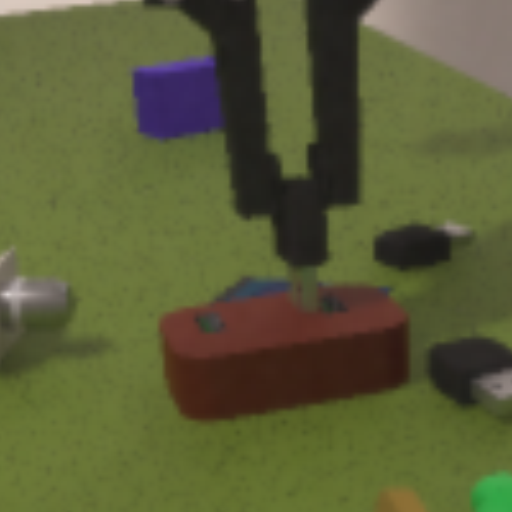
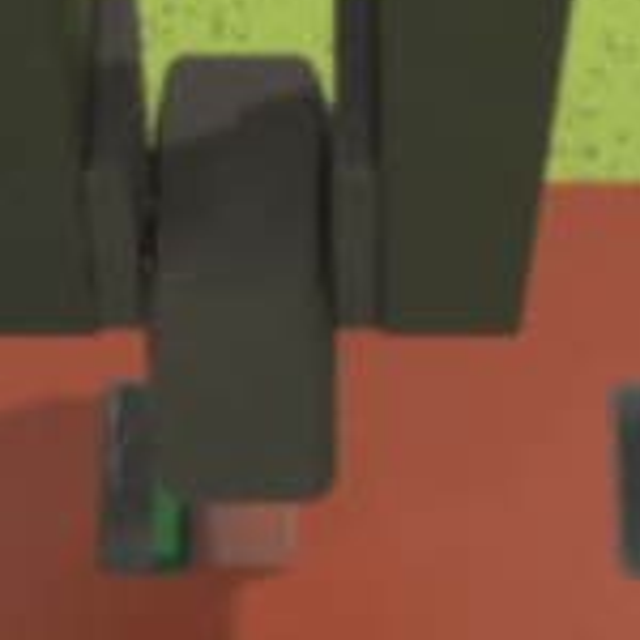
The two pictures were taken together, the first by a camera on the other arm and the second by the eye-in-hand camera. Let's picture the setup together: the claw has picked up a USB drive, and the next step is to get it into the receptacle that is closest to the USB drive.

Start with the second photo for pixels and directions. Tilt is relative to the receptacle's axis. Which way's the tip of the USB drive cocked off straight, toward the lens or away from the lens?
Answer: Away
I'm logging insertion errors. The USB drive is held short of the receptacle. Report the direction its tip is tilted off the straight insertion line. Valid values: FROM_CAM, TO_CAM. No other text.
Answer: FROM_CAM
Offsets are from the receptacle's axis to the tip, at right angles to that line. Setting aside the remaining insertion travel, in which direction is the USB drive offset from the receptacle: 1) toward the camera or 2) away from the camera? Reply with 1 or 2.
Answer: 1
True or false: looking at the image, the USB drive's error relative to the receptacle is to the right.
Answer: True
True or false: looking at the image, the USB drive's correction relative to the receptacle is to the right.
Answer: False
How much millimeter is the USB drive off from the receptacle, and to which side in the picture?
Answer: 6.0 mm to the right
